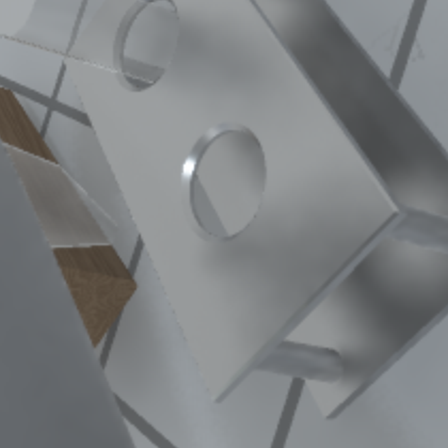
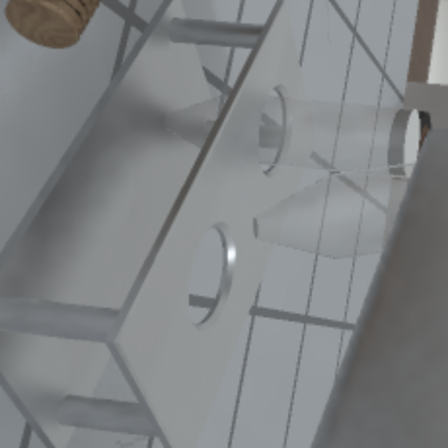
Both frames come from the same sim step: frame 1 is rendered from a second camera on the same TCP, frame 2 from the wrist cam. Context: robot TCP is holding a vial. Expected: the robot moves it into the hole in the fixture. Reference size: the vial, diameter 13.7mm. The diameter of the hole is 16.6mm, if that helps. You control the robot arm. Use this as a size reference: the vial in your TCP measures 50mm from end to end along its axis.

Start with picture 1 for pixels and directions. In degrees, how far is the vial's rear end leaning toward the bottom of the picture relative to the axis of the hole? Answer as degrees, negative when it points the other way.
-8

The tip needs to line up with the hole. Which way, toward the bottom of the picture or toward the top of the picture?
up

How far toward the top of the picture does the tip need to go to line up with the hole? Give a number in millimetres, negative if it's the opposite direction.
+11.7

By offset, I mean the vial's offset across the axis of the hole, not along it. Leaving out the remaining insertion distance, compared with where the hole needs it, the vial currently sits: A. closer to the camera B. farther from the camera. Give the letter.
B

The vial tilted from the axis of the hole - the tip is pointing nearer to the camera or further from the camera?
nearer

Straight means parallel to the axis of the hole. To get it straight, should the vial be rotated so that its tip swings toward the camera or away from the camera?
Away from the camera
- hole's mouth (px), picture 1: (221, 181)
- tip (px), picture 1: (112, 234)
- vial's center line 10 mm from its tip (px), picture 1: (55, 211)
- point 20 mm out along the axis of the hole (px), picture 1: (116, 154)
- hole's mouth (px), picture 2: (212, 276)
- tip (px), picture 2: (255, 227)
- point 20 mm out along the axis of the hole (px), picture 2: (324, 288)
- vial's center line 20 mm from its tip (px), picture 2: (379, 210)
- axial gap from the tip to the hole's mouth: 10.8 mm
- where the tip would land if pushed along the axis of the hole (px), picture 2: (191, 221)
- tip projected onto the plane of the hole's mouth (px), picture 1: (166, 246)
